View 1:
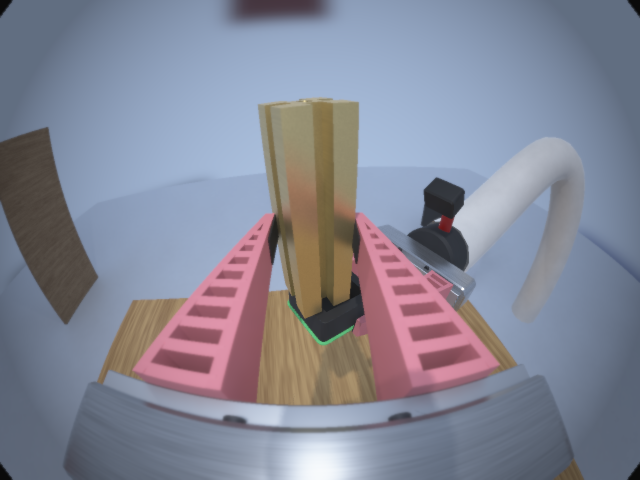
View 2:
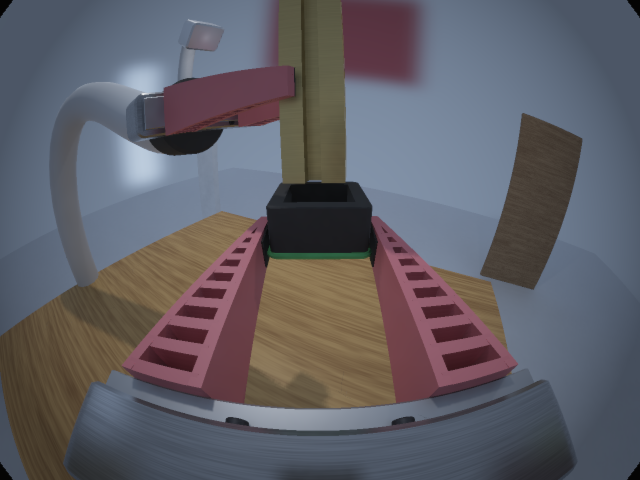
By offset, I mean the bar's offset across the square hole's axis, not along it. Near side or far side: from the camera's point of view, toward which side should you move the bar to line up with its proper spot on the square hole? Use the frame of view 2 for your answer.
Near side

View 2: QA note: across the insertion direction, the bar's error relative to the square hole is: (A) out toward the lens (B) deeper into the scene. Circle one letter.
B

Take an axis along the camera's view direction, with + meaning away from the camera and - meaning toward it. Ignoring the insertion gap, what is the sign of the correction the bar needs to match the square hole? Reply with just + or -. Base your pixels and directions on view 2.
-

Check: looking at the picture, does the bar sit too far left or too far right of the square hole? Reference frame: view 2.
Too far left

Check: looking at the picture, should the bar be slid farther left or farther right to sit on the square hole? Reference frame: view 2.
Farther right

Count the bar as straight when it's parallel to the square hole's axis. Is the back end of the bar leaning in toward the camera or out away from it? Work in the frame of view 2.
away

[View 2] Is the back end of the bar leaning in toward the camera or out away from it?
away
